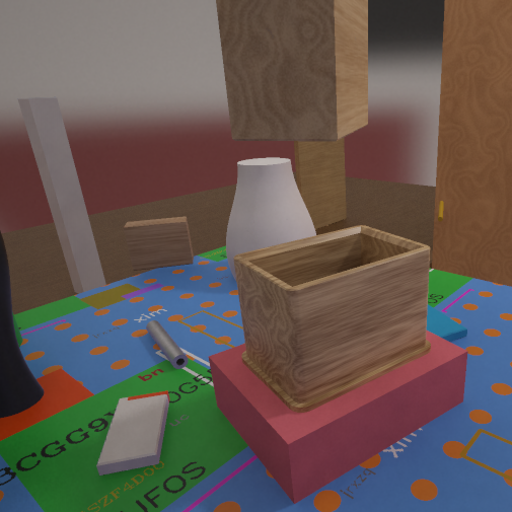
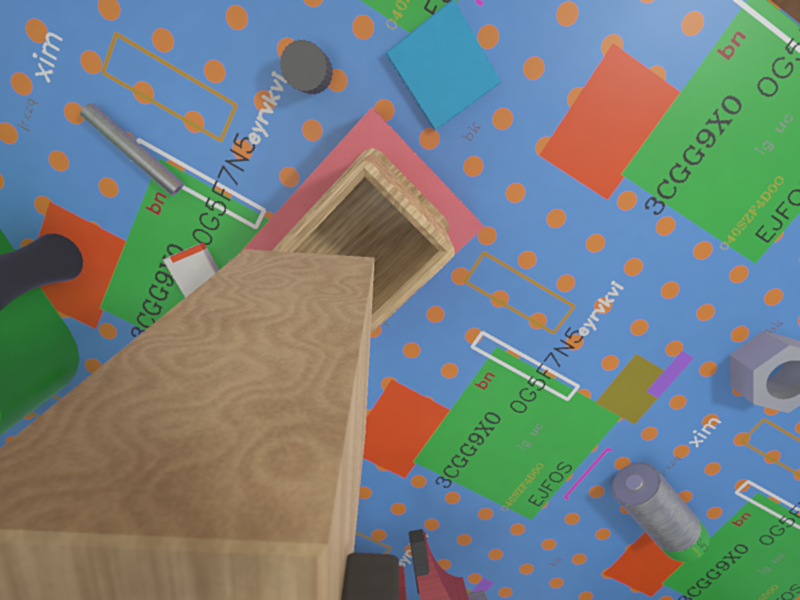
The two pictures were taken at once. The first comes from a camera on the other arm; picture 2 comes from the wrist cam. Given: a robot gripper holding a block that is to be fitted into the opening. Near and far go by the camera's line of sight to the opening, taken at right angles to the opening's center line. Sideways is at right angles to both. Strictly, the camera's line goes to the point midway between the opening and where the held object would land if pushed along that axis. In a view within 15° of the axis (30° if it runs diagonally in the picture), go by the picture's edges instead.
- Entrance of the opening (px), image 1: [332, 251]
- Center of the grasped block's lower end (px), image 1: [309, 132]
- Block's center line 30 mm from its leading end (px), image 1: [303, 20]
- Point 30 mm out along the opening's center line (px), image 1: [329, 165]
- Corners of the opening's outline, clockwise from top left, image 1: [246, 255], [360, 228], [416, 246], [294, 283]
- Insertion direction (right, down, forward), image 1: [0.03, 0.92, 0.40]
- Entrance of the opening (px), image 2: [346, 272]
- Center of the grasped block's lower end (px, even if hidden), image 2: [310, 347]
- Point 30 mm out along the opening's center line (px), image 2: [333, 304]
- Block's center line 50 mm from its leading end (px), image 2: [250, 501]
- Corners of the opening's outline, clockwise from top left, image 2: [364, 177], [439, 252], [330, 356], [255, 292]
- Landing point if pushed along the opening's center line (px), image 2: [333, 293]
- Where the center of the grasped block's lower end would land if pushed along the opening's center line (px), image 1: [316, 257]

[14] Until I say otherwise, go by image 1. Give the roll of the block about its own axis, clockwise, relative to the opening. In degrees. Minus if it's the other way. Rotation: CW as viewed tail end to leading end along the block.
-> -41

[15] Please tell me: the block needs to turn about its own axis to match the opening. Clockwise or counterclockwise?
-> Clockwise

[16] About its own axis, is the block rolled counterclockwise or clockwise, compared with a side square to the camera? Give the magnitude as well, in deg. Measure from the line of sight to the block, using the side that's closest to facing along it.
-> Clockwise, 17°

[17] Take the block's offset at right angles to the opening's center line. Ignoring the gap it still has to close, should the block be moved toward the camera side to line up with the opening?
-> No

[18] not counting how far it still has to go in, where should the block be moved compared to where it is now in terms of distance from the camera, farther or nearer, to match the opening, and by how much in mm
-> farther, 6 mm

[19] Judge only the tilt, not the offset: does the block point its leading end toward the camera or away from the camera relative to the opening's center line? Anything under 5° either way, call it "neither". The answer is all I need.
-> neither
